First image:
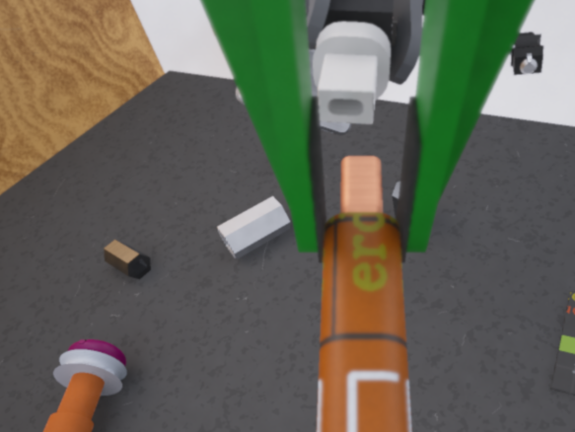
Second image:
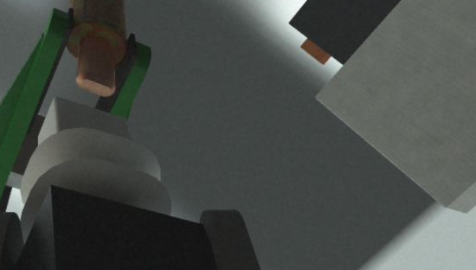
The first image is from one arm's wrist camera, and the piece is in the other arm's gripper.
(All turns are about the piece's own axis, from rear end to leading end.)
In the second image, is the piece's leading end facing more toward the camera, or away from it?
Away

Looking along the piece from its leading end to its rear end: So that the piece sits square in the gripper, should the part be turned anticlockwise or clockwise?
Clockwise

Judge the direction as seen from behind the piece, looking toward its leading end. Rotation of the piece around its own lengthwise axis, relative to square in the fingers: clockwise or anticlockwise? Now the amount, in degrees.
24° clockwise

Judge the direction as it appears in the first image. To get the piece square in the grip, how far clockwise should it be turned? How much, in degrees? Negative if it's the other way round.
24
